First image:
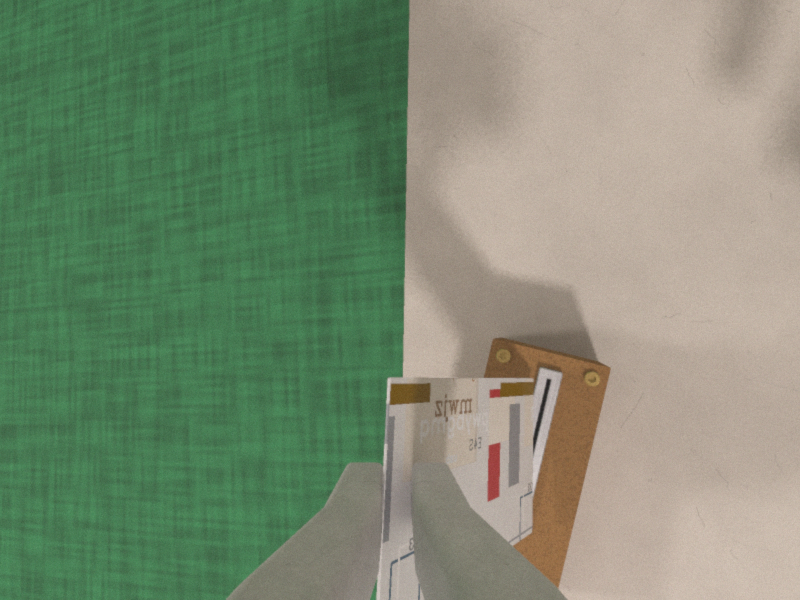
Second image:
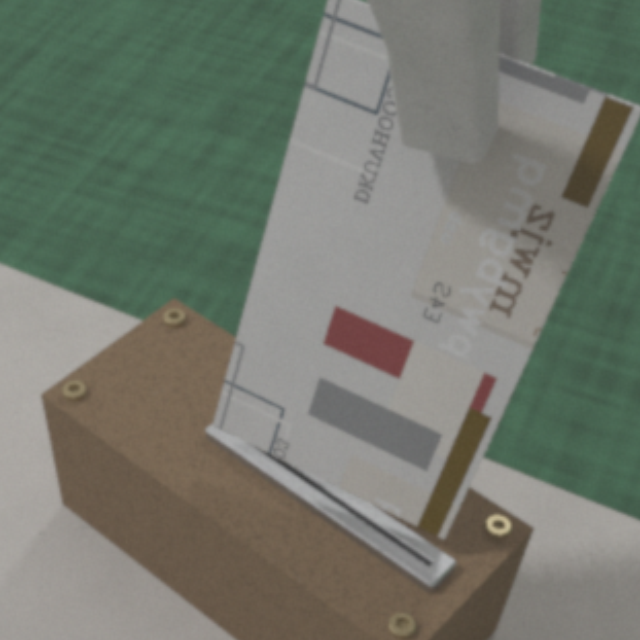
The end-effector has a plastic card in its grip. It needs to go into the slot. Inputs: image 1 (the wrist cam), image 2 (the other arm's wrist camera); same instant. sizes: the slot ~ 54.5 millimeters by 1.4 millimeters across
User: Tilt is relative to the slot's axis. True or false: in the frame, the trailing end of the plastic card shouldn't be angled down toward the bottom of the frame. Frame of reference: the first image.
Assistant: False
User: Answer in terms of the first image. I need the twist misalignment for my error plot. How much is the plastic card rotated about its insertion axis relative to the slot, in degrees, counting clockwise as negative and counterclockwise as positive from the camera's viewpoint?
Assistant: 13°
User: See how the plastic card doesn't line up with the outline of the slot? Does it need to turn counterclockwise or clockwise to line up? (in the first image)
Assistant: clockwise
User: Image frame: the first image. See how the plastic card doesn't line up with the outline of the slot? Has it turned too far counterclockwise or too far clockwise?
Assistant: counterclockwise
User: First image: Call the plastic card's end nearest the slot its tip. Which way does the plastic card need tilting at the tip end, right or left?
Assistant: Left
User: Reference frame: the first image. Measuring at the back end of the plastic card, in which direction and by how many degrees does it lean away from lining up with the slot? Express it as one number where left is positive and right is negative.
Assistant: +20°
